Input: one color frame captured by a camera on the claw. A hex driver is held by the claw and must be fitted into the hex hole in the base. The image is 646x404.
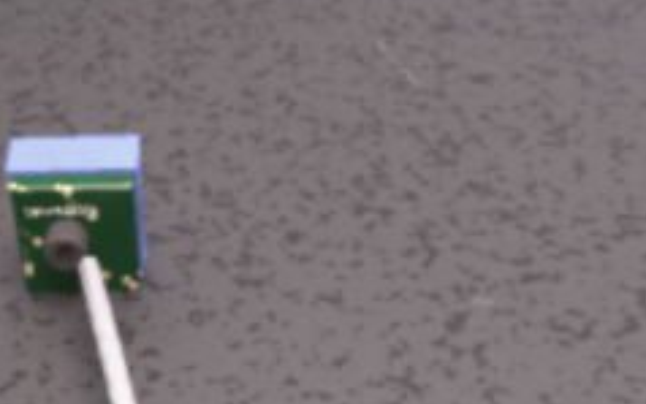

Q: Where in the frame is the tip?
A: x=88, y=264

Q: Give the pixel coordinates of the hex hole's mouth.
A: x=65, y=255

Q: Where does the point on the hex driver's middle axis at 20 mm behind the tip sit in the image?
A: x=106, y=336

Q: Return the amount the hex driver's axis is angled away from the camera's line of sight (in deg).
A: 34

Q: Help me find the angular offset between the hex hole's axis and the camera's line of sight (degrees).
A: 35

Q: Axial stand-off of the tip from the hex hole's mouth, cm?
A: 0.53 cm

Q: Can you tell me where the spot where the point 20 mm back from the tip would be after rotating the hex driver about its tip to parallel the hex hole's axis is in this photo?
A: x=83, y=339

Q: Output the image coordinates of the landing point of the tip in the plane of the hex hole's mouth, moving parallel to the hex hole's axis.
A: x=89, y=246

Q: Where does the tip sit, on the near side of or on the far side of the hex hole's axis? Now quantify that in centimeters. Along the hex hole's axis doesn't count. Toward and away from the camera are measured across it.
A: 0.23 cm to the near side

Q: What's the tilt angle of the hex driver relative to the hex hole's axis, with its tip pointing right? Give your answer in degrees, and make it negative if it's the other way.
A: -10

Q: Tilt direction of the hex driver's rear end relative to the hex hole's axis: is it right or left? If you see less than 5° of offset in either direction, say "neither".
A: Right

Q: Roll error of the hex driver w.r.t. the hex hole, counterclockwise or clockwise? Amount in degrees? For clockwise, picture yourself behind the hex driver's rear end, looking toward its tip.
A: Unclear from this view: somewhere between 21° clockwise and 17° counterclockwise. I'd look again from closer, or from another side.

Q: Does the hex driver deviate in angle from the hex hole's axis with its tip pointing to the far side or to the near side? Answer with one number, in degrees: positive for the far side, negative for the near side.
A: 2

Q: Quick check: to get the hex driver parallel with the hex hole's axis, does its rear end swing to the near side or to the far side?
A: Far side
